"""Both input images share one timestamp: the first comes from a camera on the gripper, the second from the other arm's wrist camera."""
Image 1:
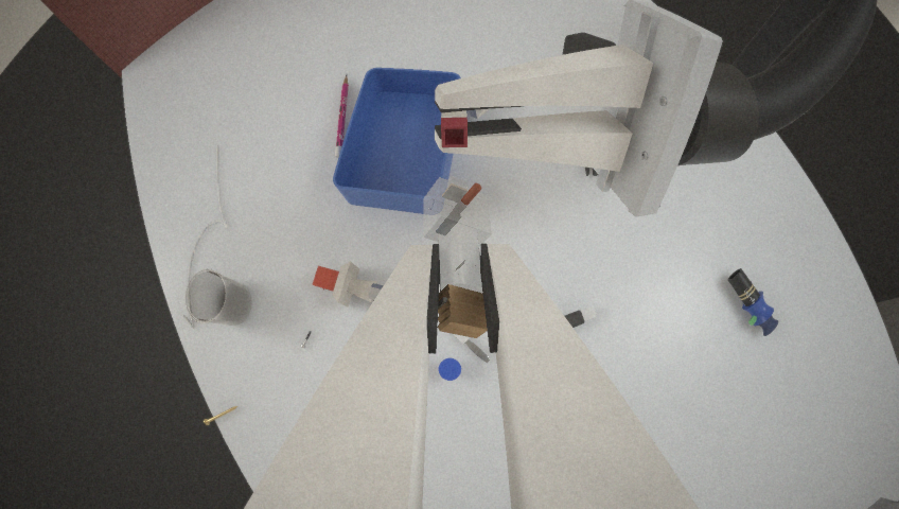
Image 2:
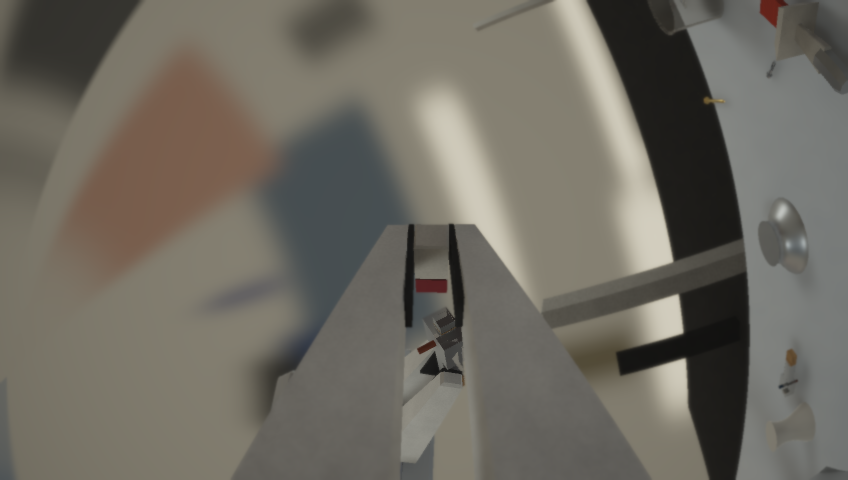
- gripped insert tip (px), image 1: [454, 184]
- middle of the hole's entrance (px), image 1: [454, 137]
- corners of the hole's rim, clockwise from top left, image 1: [444, 129], [464, 128], [463, 144], [445, 145]
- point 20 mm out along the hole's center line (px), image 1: [455, 163]
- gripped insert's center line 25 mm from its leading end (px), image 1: [457, 235]
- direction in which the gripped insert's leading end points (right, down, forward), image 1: [-0.04, -0.81, 0.58]
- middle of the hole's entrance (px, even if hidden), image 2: [432, 281]
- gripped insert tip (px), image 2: [443, 319]
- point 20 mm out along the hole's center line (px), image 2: [432, 311]
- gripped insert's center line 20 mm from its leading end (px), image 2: [447, 343]
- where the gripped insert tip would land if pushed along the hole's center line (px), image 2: [444, 279]
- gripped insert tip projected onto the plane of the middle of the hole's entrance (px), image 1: [453, 146]
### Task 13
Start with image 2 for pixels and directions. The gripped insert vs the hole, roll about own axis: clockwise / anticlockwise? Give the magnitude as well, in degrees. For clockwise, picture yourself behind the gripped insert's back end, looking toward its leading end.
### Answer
31° clockwise
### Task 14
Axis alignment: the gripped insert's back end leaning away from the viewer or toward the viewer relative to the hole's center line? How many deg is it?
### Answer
2° toward
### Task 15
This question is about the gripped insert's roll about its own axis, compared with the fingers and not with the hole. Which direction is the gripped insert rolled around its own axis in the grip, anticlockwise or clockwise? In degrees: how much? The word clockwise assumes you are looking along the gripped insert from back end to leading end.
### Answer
31° clockwise
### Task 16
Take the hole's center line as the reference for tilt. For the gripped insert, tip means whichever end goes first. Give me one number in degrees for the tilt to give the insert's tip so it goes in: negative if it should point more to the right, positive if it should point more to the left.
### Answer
-6°
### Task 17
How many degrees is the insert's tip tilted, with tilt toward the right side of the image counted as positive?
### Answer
-6°
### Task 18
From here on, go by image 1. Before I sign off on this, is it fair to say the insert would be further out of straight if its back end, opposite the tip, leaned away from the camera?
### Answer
Yes
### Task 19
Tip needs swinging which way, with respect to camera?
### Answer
Away from the camera.
